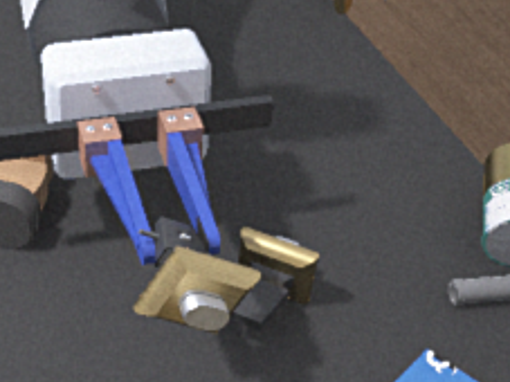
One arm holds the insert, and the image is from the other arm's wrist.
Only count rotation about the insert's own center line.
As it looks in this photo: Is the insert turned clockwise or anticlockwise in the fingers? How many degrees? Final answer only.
30° clockwise

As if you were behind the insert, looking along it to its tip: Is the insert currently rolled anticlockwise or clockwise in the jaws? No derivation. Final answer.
anticlockwise

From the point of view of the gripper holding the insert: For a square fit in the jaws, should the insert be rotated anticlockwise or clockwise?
clockwise

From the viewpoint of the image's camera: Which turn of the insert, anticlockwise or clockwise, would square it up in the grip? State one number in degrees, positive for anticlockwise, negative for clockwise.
30
